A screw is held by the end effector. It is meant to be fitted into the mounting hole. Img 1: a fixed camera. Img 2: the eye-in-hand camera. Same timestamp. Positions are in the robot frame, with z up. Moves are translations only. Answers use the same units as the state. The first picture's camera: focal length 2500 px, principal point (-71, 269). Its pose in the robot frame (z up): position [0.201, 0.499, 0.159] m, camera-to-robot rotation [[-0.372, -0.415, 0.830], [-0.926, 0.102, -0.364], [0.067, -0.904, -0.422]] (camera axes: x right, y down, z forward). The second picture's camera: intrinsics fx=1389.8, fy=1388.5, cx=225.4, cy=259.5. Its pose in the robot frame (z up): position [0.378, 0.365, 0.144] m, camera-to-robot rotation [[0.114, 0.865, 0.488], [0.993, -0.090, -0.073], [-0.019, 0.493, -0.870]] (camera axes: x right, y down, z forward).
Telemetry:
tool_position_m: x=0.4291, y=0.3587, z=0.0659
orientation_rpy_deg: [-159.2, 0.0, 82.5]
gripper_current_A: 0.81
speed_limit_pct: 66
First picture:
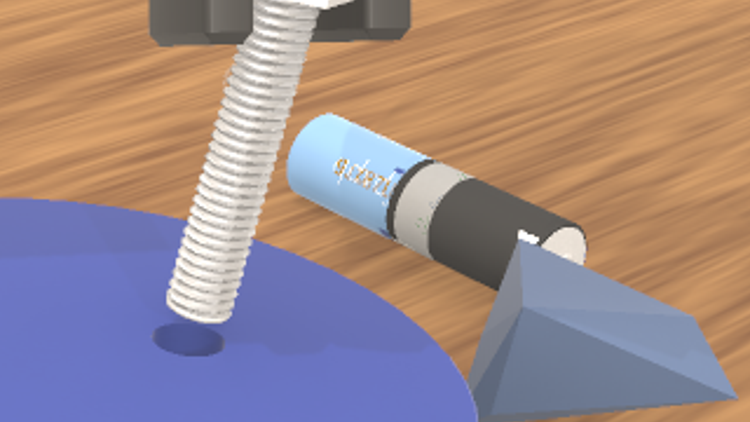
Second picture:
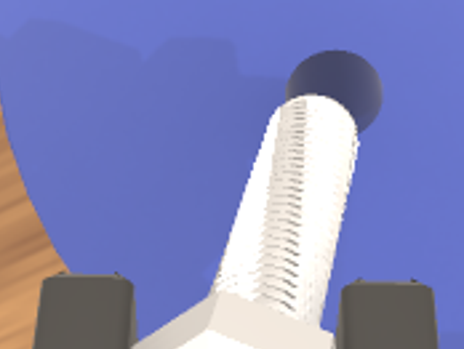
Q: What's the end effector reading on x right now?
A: 0.4291

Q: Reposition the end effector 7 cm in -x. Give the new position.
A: x=0.3591, y=0.3587, z=0.0659
